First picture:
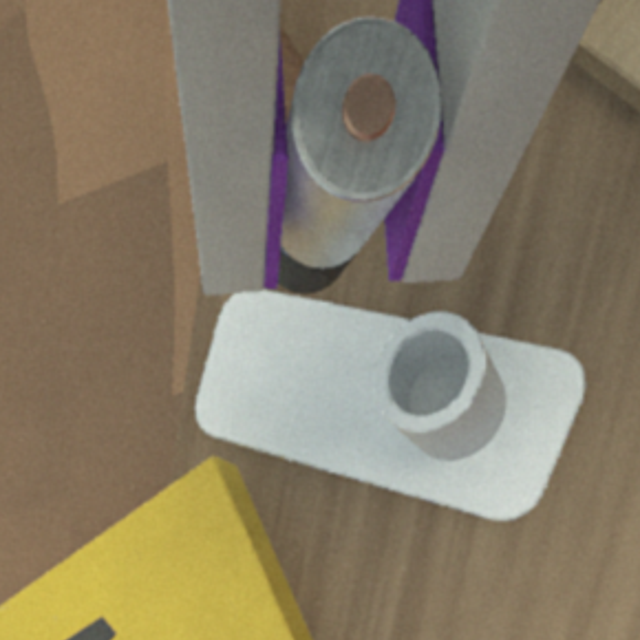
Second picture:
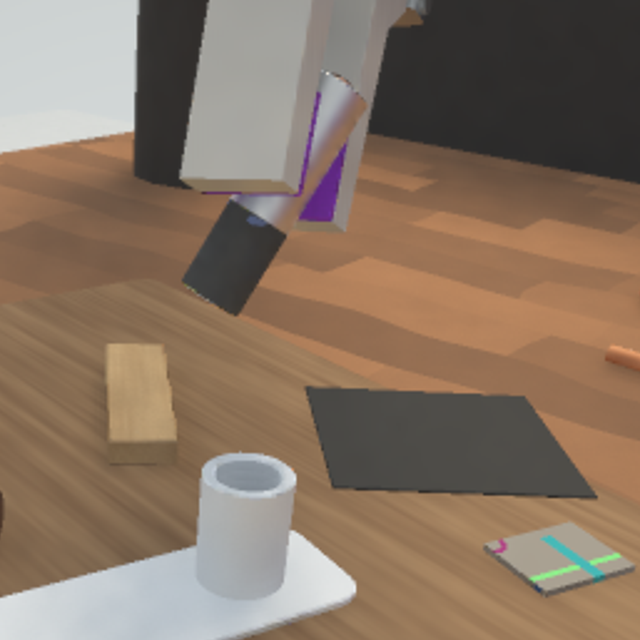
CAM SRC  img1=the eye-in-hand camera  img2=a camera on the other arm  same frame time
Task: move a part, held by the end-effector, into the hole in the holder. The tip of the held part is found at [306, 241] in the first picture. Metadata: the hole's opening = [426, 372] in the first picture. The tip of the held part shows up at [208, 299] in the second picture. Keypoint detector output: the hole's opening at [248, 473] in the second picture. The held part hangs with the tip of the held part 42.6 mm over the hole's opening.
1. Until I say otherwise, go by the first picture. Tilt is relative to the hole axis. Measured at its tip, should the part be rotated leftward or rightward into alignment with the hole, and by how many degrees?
Rightward, 28°

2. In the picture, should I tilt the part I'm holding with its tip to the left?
No

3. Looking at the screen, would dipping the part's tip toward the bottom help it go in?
Yes

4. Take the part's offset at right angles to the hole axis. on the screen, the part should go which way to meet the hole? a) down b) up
a
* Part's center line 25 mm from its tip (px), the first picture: [329, 192]
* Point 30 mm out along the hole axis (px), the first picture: [384, 317]
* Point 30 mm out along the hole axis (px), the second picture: [259, 354]
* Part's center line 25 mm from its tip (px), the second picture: [272, 195]
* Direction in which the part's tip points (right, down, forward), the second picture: [-0.53, 0.82, 0.23]
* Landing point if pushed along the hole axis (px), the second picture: [197, 474]
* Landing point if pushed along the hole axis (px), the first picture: [384, 336]
